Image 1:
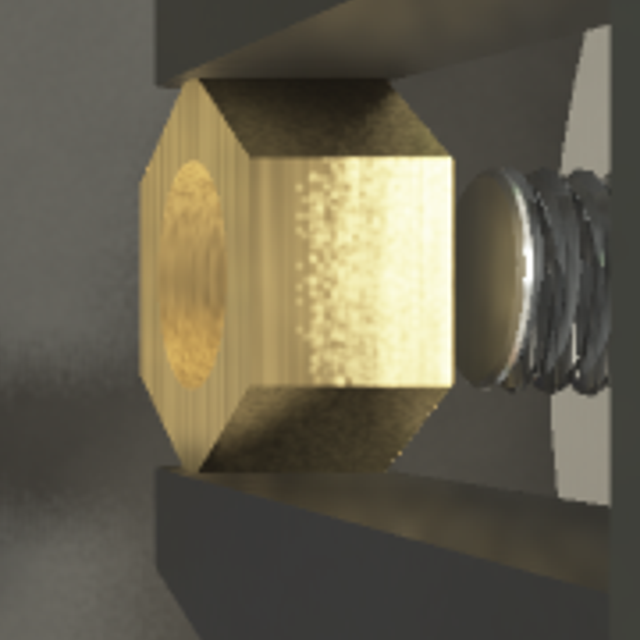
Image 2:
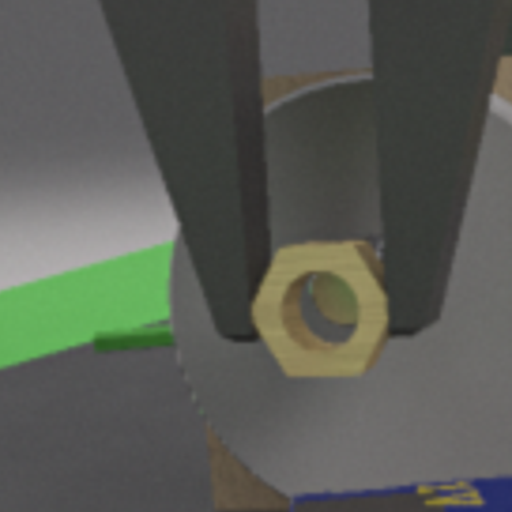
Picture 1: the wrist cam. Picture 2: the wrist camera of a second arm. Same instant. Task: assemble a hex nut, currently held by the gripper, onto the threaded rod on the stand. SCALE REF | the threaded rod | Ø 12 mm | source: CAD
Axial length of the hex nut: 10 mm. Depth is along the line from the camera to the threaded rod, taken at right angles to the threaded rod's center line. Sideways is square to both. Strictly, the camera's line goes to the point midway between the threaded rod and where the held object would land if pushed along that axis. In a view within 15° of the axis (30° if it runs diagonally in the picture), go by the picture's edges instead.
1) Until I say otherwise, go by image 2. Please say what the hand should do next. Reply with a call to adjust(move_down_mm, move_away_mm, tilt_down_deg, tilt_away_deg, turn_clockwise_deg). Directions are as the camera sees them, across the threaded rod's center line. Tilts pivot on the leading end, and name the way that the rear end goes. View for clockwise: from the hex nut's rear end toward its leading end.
adjust(-1.5, -0.8, 3, 4, 0)

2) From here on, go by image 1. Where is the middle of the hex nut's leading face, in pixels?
(381, 275)

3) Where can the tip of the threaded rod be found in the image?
(477, 278)

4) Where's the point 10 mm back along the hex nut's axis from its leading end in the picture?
(194, 275)

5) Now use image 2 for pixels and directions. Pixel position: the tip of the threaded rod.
(344, 289)

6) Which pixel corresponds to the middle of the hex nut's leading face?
(337, 305)

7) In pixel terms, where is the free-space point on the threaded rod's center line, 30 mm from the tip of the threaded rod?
(283, 325)

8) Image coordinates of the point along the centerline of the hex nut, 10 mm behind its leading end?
(320, 311)

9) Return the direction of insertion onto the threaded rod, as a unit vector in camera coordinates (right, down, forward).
[0.29, -0.29, 0.91]

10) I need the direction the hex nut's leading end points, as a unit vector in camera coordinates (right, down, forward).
[0.26, -0.22, 0.94]

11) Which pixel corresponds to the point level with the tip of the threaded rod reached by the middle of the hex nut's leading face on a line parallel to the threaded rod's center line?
(345, 300)

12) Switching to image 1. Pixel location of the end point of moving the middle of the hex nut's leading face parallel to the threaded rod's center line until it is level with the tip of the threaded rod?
(466, 278)

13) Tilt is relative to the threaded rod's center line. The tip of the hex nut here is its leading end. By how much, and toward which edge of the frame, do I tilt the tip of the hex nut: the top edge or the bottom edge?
2° toward the bottom edge

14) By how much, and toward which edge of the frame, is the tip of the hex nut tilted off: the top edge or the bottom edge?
2° toward the top edge
